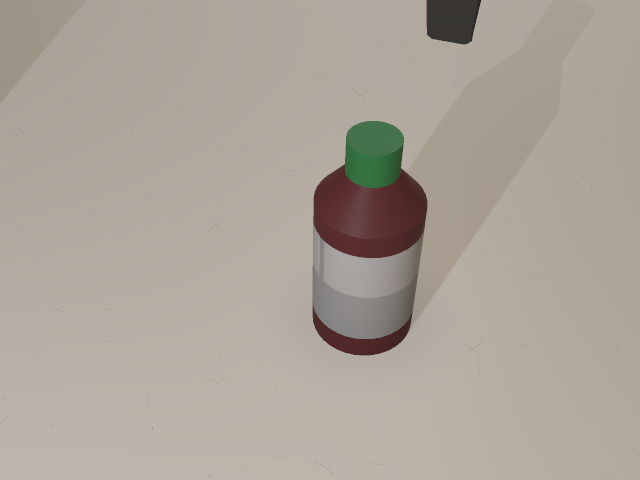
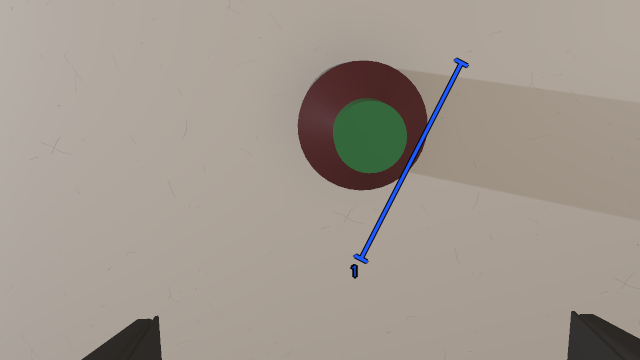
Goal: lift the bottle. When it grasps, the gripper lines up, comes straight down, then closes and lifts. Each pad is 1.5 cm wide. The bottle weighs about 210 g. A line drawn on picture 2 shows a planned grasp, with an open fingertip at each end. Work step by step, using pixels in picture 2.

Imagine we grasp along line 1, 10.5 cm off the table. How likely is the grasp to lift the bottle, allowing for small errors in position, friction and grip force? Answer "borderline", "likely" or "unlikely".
Open fingertips: (360, 258) and (461, 62)
Way in: clear.
The fingers overlap it by 0.2 cm from their tips.
They meet a corner or a slope.
That's too steep for friction to hold.
Answer: unlikely
